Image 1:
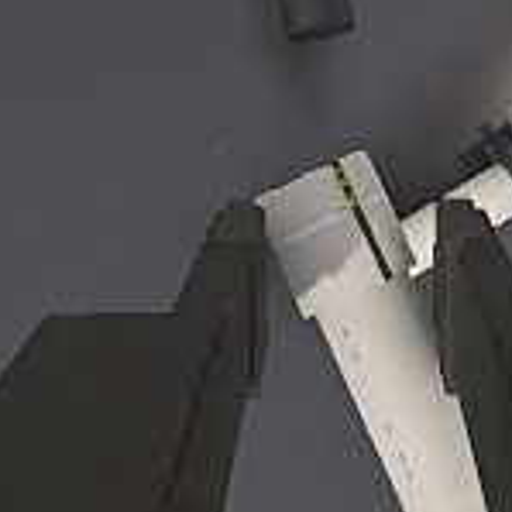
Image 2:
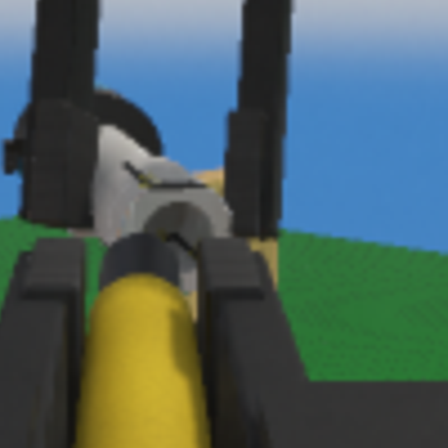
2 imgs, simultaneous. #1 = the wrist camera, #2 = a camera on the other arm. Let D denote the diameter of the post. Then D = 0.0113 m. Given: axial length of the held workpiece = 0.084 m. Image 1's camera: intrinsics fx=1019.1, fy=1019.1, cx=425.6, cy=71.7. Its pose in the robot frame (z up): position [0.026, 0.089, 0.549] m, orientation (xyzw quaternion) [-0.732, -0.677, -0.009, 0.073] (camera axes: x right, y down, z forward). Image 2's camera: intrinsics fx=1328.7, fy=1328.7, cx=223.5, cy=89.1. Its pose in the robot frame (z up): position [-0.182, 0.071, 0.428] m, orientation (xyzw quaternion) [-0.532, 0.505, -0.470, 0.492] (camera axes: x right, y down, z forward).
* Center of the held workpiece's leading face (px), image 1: [309, 176]
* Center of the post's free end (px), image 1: [321, 32]
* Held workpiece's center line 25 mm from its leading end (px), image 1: [377, 324]
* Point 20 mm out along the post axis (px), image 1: [345, 156]
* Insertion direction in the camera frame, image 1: [-0.21, -0.97, 0.15]
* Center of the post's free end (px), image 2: [139, 271]
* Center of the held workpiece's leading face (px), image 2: [177, 238]
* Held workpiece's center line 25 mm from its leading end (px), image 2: [139, 202]
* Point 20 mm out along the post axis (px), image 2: [138, 234]
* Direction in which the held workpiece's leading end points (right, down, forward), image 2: [0.30, 0.15, -0.94]
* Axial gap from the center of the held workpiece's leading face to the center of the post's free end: 21.9 mm
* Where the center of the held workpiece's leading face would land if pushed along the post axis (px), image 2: [182, 279]
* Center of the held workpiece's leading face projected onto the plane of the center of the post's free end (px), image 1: [283, 41]
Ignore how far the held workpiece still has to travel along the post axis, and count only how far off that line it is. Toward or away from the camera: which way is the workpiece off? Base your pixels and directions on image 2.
Away from the camera
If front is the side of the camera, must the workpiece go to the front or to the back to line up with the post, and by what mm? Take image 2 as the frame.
To the front, 1.7 mm.
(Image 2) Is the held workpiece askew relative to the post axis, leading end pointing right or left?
Right
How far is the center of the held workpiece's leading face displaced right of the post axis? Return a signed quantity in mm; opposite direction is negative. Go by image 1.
-6.2
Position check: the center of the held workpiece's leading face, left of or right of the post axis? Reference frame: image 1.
Left
